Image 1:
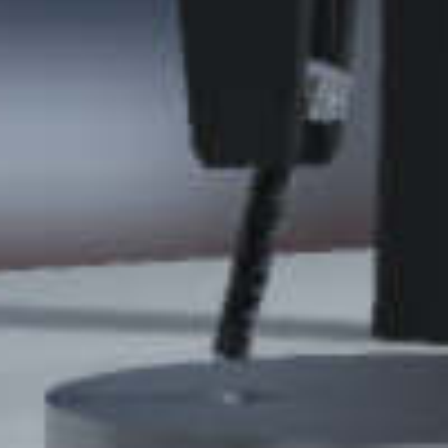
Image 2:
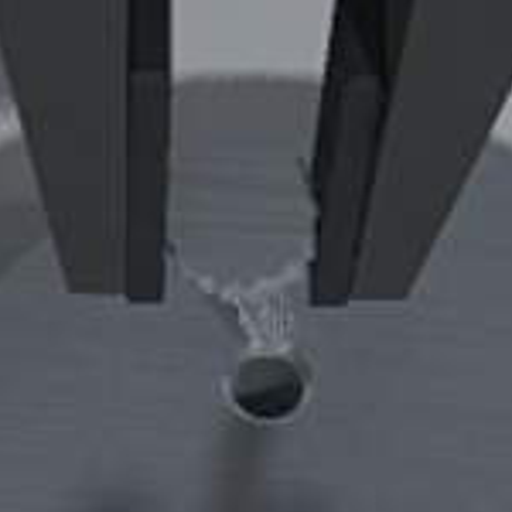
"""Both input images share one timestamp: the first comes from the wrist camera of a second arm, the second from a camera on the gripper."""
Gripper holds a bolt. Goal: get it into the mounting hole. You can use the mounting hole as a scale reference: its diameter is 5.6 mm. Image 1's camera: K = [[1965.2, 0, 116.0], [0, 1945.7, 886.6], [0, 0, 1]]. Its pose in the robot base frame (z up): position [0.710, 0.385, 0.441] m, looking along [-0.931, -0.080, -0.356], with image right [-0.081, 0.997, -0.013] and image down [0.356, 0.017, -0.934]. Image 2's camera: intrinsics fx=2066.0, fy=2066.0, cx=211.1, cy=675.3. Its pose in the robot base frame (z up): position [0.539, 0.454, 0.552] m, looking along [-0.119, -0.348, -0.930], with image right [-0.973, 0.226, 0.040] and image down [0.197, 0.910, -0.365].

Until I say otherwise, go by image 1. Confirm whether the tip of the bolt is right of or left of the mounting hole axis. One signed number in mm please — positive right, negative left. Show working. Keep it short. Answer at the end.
Leading end at (230, 354), mounting hole at (249, 397)
Gap along the axis ≈ 4.0 mm
Pushed straight in, it lands at (229, 396)
Its miss has a component of 19.7 px left
Scale that way ≈ 10.21 px/mm
Offset = 19.7 / 10.21 = 1.9 mm
Final answer: -1.9
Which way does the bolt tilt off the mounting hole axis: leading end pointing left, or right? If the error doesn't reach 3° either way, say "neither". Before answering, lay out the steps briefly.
Leading end at (230, 354)
10 mm back along its center line: (254, 253)
If it were straight, that would be at (231, 248)
The difference has a component of 23.5 px right
At about 10.52 px/mm, that's 23.5 / 10.52 = 2.2 mm
Its rear end leans asin(2.2 / 10) = 13° that way, so its leading end points left
Final answer: Left
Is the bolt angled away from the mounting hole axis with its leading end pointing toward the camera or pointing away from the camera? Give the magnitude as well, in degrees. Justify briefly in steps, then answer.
If it were straight, the bolt would be seen about 84° from end-on
It's seen about 73° from end-on
Its rear end leans 84 - 73 = 11° toward the camera, so its leading end points away from the camera
Final answer: Away, 11°
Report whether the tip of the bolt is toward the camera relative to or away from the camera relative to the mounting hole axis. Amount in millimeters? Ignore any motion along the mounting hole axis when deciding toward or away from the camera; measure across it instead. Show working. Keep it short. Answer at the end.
Image 1: leading end at (230, 354), mounting hole at (249, 397)
Image 2: leading end at (269, 331), mounting hole at (267, 383)
Let g be the gap along the axis, d the offset away from image 1's camera, and s the offset to the right in image 1
s ≈ -1.9 mm
In image 1 it looks 4.0 mm out along the axis: 0.99 g + 0.12 d = 4.0
In image 2 it looks -0.4 mm across the axis (right is positive): 0.93 d + 0.36 s = -0.4
Solving: g = 4.0 mm, d = 0.3 mm
Final answer: Away, 0.3 mm
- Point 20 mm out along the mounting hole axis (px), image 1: (252, 182)
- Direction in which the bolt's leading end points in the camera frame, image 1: [-0.20, 0.82, 0.53]
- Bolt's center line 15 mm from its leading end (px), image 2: (254, 270)
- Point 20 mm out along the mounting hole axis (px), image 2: (287, 230)
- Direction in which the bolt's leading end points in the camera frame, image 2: [0.09, 0.11, 0.99]
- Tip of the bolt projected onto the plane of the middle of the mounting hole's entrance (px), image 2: (266, 359)
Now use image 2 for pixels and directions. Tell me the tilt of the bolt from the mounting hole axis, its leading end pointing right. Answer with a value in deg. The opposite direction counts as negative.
6
